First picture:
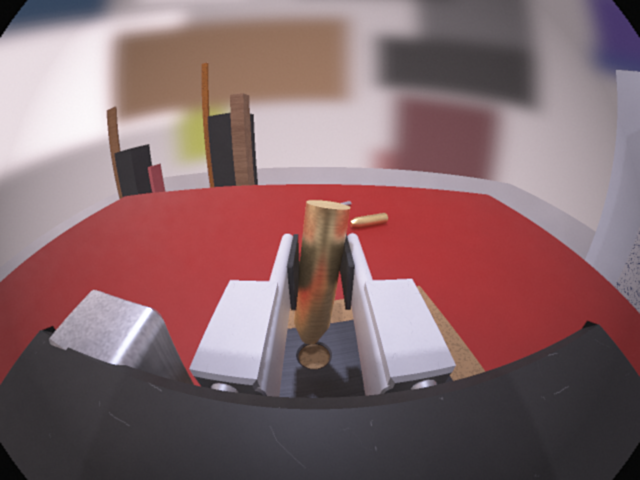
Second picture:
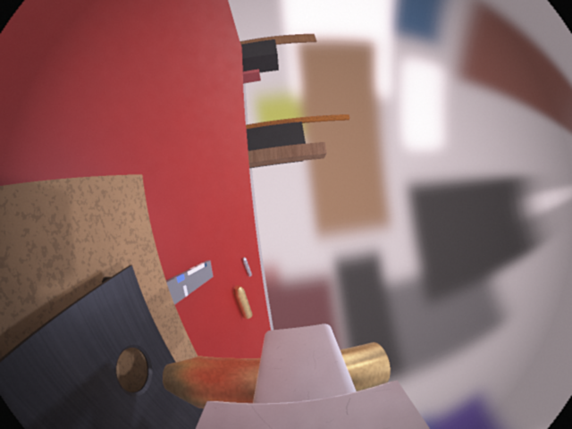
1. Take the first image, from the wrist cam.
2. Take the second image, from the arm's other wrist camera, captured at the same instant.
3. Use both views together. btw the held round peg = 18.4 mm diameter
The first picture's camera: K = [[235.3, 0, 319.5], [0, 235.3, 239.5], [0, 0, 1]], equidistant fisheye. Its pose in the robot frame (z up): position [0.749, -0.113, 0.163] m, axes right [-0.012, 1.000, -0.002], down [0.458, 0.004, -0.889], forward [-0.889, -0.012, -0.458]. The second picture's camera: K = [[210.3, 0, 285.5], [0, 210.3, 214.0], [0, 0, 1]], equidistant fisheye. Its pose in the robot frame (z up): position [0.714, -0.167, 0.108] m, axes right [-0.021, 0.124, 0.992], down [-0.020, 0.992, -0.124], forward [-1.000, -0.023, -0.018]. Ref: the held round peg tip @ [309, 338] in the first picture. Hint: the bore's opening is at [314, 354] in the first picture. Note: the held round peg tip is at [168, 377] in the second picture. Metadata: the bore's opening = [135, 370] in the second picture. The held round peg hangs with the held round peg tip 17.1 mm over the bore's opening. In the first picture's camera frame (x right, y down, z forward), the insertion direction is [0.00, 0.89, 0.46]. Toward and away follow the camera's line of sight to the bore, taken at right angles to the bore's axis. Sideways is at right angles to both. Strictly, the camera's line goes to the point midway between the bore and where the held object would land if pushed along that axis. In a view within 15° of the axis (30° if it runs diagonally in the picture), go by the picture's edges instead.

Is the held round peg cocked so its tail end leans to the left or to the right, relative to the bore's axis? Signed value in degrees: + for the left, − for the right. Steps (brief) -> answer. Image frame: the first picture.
Leading end at [309, 338]
50 mm back along its center line: [321, 252]
If it were straight, that would be at [306, 259]
The difference has a component of 16.5 px to the right
At about 2.37 px/mm, that's 16.5 / 2.37 = 7.0 mm
Its tail end leans asin(7.0 / 50) = 8° that way, so its leading end points to the left
Answer: -8
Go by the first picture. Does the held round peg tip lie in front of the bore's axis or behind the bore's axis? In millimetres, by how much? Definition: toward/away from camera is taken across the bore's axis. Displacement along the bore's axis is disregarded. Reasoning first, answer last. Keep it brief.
The first picture: leading end at [309, 338], bore at [314, 354]
The second picture: leading end at [168, 377], bore at [135, 370]
Let g be the gap along the axis, d the offset away from the first picture's camera, and s the offset to the right in the first picture
s ≈ -2.1 mm
In the first picture it looks 9.1 mm out along the axis: 0.57 g + 0.82 d + 0.01 s = 9.1
In the second picture it looks -0.8 mm across the axis (down is positive): -0.77 d + 0.64 s = -0.8
Solving: g = 17.0 mm, d = -0.7 mm
Answer: in front, 0.7 mm
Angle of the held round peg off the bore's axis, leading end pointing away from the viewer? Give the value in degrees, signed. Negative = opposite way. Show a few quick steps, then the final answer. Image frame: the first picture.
Leading end at [309, 338]
50 mm back along its center line: [321, 252]
If it were straight, that would be at [306, 259]
The difference has a component of 9.5 px away from the viewer
At about 1.23 px/mm, that's 9.5 / 1.23 = 7.7 mm
Its tail end leans asin(7.7 / 50) = 9° that way, so its leading end points toward the viewer
Answer: -9
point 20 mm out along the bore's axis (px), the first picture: [313, 333]
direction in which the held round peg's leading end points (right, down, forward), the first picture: [-0.13, 0.94, 0.30]
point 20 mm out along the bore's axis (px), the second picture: [178, 381]
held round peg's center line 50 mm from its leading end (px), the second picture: [320, 378]
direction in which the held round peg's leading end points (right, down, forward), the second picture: [-0.99, -0.01, -0.14]
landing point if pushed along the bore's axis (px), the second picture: [132, 368]
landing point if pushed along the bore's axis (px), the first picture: [310, 356]
